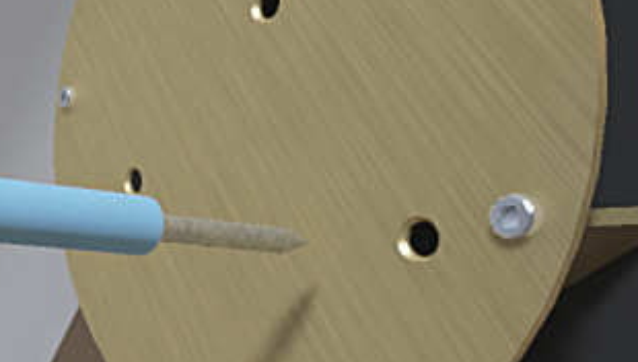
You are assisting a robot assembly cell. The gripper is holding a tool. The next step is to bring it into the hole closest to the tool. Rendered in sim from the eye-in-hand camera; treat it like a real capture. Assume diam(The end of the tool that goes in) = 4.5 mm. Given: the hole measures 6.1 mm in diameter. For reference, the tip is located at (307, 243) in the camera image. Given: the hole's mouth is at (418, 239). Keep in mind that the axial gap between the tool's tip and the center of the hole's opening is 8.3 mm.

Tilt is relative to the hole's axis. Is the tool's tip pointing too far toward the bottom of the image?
Yes
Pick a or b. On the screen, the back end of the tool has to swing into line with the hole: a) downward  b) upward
a
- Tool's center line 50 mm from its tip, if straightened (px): (53, 256)
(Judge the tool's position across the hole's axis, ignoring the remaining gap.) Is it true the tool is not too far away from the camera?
No
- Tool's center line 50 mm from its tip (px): (81, 219)
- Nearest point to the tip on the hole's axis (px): (376, 241)
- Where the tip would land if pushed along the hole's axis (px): (345, 241)
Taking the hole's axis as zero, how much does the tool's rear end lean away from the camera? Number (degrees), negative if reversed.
-9
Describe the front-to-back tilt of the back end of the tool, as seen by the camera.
Leaning toward the camera
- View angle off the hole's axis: 42°
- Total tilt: 11°
